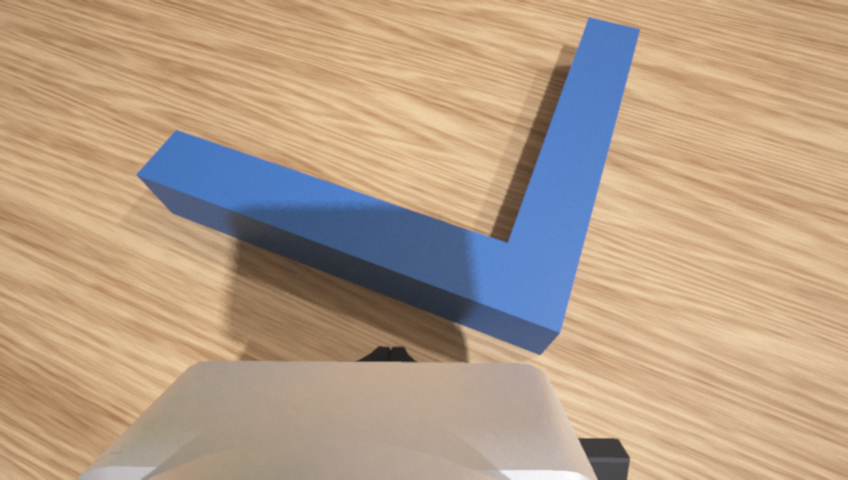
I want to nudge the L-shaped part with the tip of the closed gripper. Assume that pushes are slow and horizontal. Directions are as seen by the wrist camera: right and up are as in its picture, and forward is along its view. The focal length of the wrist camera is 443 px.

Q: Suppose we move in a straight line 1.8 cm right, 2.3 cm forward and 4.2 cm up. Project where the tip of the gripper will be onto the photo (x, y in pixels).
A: (449, 214)

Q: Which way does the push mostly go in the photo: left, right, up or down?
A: up

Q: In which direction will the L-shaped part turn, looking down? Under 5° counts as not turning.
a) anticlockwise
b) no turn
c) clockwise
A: b

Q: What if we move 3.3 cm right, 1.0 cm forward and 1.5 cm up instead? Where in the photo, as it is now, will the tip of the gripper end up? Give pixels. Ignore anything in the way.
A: (500, 300)
